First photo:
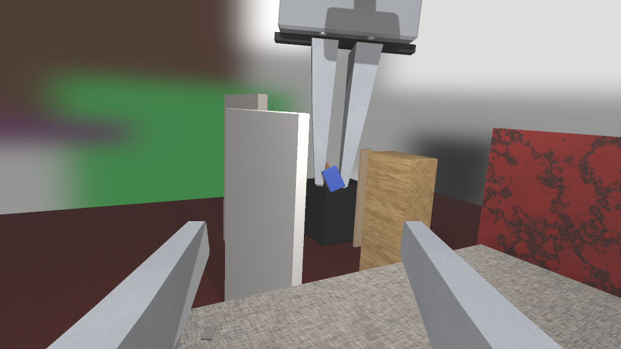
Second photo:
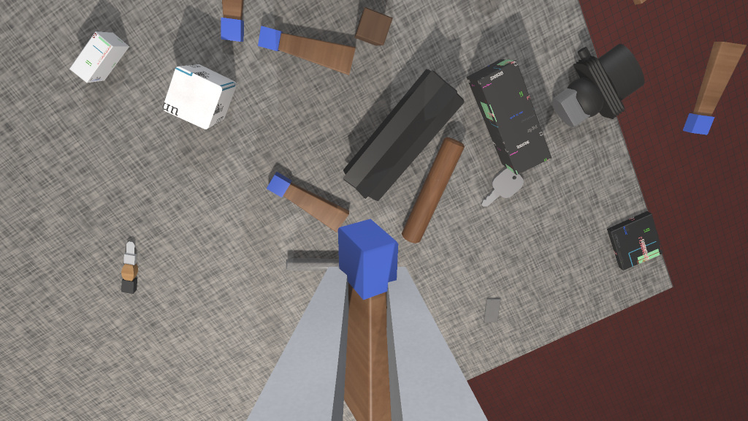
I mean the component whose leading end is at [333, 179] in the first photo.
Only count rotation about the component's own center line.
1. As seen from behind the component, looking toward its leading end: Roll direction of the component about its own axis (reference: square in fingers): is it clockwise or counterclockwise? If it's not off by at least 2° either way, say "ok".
clockwise
